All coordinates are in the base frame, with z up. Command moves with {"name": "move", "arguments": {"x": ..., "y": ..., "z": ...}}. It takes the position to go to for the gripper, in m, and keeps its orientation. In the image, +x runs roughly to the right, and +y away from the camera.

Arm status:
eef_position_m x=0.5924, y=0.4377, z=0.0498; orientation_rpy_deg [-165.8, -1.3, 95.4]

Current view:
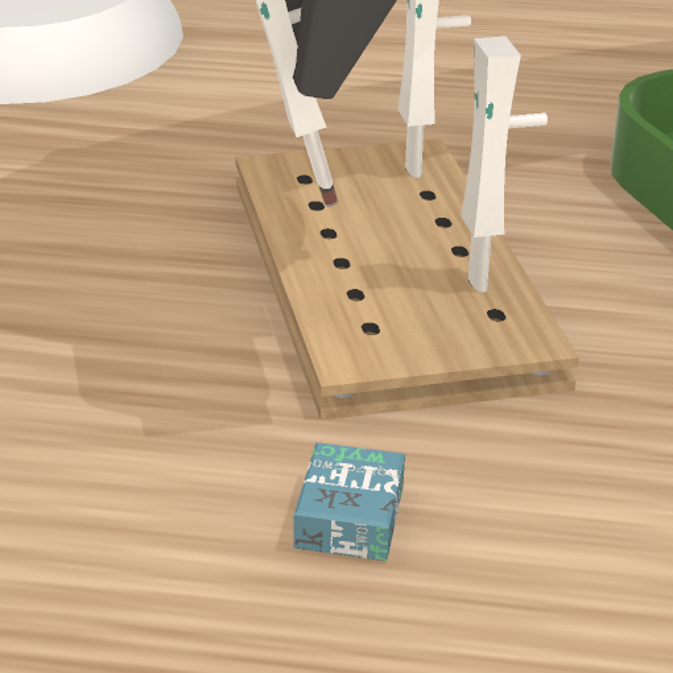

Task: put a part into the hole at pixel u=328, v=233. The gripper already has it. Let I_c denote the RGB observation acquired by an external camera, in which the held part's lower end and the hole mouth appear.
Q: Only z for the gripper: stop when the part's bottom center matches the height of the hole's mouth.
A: {"name": "move", "arguments": {"x": 0.5924, "y": 0.4377, "z": 0.0367}}
